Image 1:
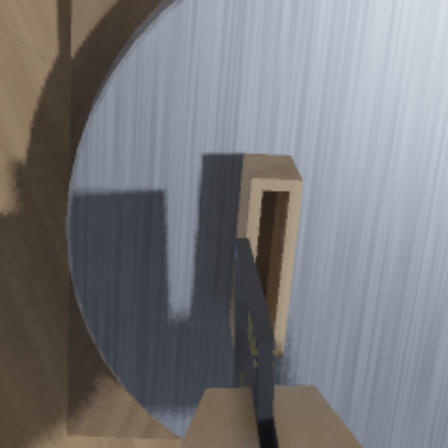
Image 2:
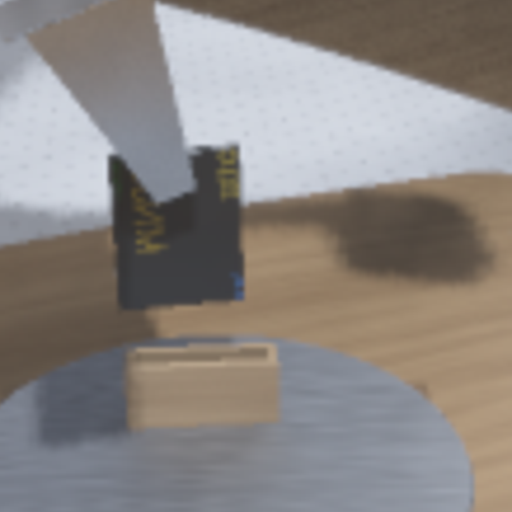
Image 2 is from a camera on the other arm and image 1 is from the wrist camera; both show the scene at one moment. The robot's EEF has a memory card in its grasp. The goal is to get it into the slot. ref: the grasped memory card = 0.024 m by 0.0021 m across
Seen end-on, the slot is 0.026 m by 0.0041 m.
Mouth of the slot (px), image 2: (200, 355)
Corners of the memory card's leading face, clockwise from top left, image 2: (118, 306), (242, 296), (244, 301), (119, 311)
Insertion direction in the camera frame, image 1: [-0.01, -0.41, 0.91]
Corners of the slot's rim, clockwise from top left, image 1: (262, 190), (290, 191), (272, 347), (247, 346)
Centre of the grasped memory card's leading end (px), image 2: (181, 303)
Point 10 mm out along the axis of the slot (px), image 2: (198, 310)
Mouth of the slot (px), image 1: (267, 272)
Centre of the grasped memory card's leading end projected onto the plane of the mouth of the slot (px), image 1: (236, 289)
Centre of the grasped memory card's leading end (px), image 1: (241, 314)
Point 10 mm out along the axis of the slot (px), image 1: (275, 298)
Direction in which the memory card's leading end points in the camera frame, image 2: [0.06, 0.76, 0.64]
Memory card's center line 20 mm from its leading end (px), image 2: (176, 209)
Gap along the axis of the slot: 9 mm
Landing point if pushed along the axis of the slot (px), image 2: (183, 344)
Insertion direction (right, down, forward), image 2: [0.06, 0.76, 0.64]

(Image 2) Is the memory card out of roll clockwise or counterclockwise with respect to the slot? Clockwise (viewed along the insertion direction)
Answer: Counterclockwise

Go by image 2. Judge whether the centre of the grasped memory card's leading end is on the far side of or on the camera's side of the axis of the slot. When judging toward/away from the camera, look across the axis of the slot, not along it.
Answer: Far side
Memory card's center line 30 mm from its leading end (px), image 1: (262, 424)

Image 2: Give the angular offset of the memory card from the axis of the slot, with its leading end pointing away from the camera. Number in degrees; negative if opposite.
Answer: 0

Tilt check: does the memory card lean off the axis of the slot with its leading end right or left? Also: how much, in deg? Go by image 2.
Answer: 0 deg

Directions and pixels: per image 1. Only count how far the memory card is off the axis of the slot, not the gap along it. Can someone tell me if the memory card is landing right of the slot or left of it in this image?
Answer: It's landing left of it.

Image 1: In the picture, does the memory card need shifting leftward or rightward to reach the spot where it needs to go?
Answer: It needs shifting rightward.
